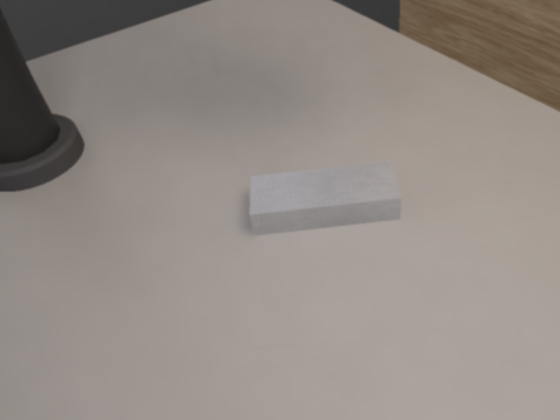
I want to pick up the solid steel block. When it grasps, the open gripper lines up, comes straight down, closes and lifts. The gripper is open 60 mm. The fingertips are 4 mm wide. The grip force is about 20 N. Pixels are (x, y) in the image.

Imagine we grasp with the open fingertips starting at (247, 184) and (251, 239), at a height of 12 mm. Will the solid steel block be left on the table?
Yes
